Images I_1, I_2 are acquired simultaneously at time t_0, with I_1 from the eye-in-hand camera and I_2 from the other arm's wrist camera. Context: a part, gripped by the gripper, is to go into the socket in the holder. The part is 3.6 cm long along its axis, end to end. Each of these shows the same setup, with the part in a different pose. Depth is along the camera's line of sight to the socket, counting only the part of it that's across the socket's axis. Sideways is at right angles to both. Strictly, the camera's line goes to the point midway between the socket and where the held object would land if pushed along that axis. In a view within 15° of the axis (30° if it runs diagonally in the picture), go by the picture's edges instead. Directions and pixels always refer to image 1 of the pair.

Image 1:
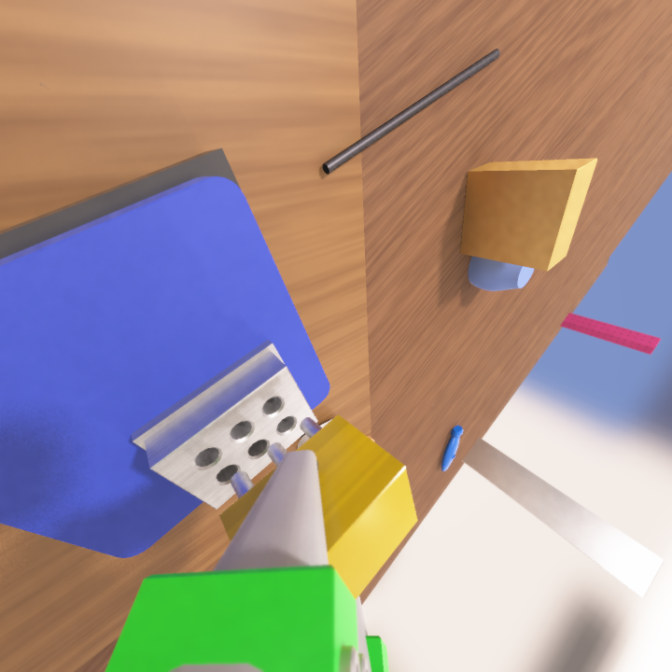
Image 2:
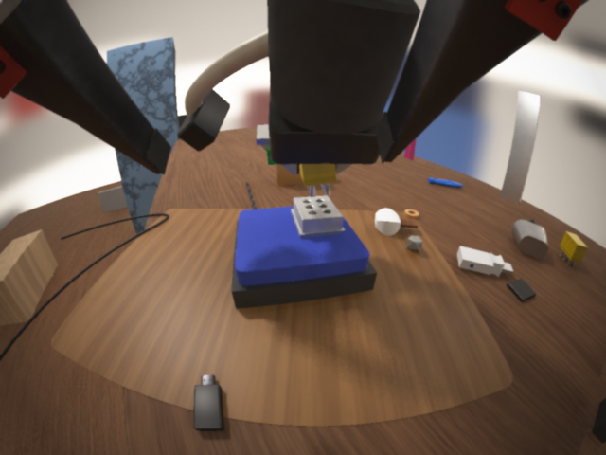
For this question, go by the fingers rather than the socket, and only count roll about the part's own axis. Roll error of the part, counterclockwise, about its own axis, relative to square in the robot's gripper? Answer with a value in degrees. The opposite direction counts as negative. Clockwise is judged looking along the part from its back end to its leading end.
0
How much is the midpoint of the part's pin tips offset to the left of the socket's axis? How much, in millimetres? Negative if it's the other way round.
-4
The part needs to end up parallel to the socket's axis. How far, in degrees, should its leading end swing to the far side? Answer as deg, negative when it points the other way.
-7
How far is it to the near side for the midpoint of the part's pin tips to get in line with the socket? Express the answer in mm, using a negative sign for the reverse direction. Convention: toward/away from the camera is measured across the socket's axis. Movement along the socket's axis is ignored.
2
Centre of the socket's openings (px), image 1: (250, 440)
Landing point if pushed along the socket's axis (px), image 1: (264, 436)

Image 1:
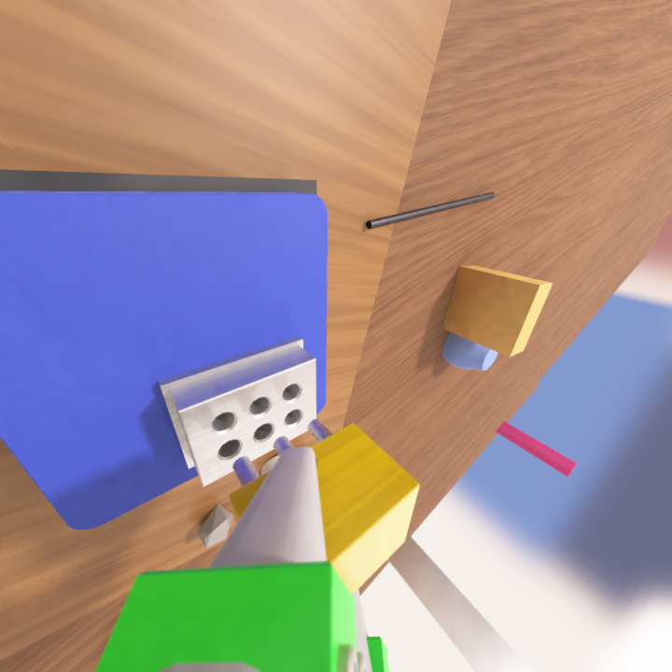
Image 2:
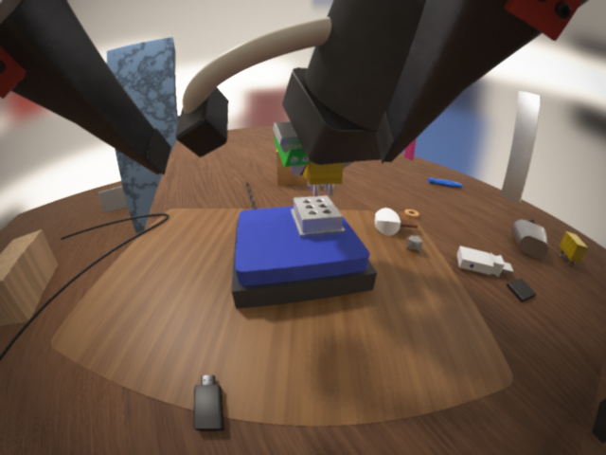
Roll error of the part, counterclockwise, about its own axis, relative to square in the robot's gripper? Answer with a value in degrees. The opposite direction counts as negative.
-16
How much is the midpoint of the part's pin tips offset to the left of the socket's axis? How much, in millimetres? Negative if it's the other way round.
2
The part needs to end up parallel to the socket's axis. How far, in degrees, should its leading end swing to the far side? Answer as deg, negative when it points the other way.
0
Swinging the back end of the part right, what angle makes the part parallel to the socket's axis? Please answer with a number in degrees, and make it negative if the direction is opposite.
0
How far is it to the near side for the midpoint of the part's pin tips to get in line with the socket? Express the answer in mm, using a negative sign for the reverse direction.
2
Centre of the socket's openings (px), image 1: (262, 420)
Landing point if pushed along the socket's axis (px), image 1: (260, 426)

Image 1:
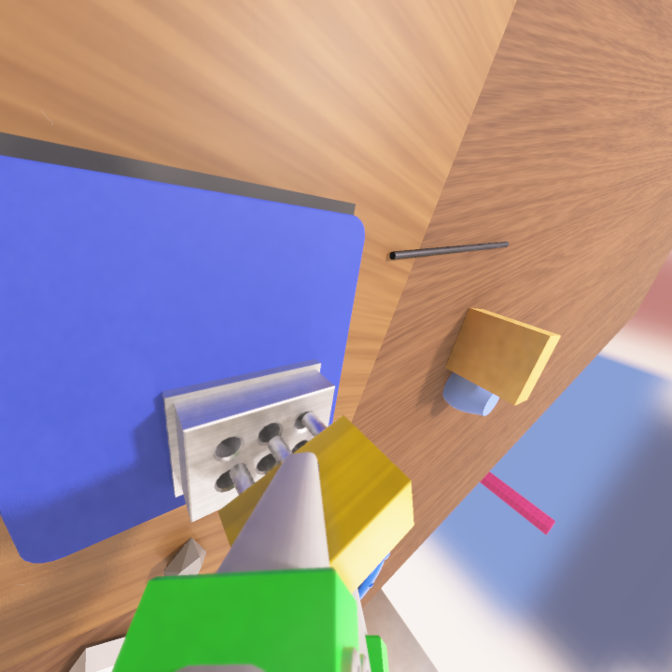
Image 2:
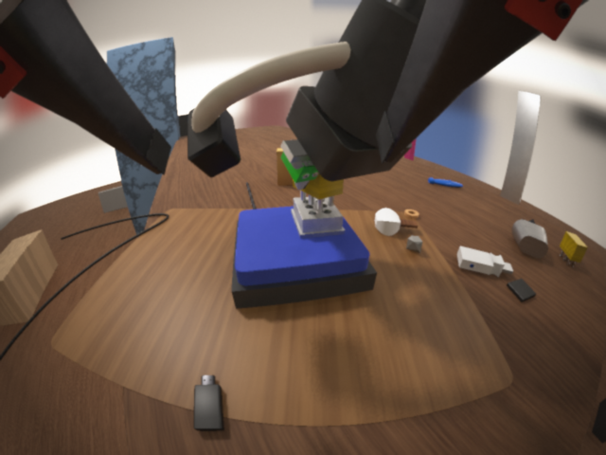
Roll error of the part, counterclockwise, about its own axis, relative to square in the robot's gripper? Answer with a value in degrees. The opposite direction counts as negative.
0
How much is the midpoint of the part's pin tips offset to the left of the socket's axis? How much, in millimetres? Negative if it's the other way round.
-2
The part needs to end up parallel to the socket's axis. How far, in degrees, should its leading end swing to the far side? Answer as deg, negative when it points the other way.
0
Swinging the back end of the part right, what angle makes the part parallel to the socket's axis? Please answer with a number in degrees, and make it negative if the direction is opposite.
0
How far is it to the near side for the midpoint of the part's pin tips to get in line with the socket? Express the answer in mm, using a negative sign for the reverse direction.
2
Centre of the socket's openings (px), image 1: (269, 449)
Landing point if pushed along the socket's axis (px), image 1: (277, 448)

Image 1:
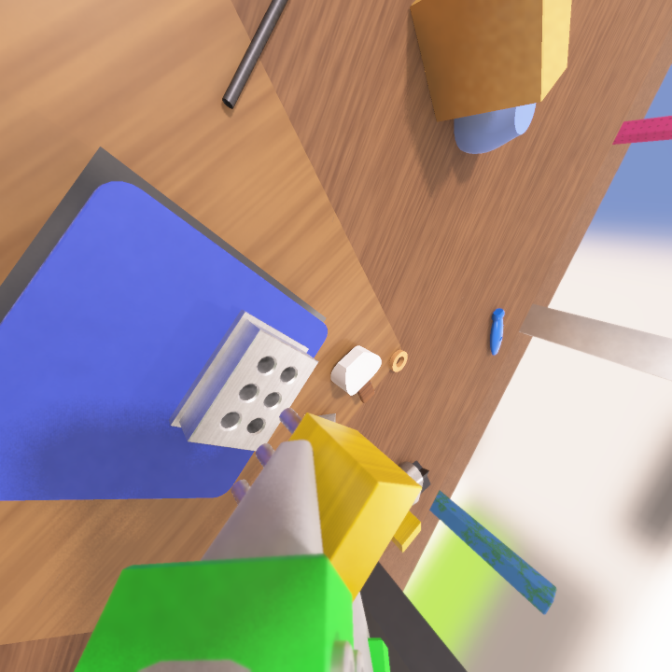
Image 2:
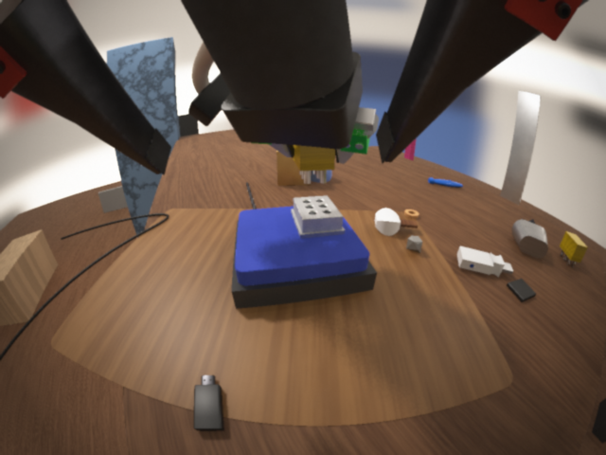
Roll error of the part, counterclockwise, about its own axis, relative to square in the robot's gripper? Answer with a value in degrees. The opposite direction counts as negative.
30
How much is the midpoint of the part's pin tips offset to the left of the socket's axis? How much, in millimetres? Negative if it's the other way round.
7
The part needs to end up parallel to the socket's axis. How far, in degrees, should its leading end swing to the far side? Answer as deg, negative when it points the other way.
0
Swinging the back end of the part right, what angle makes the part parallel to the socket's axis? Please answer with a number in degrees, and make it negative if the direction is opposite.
0
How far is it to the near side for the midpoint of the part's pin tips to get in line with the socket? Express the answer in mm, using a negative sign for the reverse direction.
-3
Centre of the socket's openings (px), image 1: (261, 397)
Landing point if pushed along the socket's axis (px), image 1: (242, 405)

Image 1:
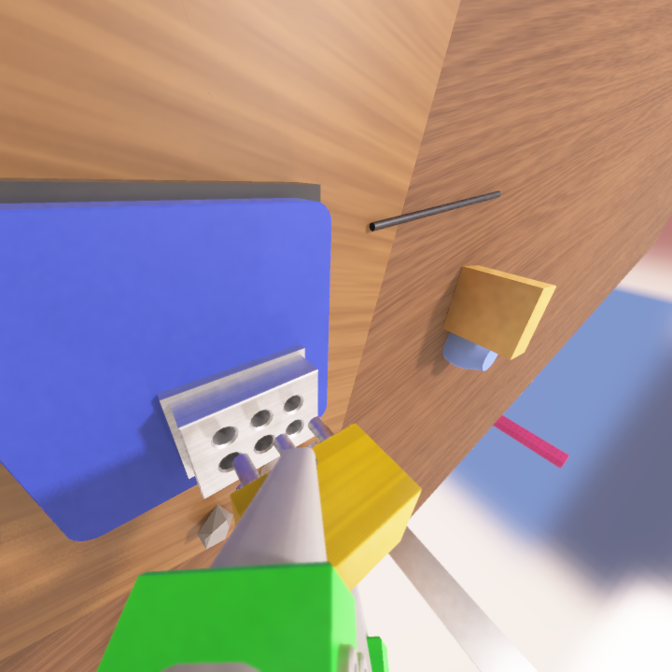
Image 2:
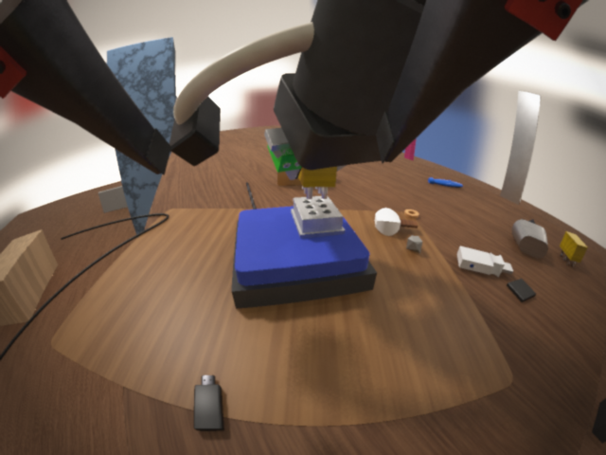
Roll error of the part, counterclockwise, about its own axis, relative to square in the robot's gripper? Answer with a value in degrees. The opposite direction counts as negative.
-17
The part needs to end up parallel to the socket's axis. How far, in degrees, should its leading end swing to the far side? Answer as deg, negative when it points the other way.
2
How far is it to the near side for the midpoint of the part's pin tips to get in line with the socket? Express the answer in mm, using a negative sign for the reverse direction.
-2
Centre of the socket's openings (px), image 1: (263, 432)
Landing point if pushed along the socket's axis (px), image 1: (262, 427)
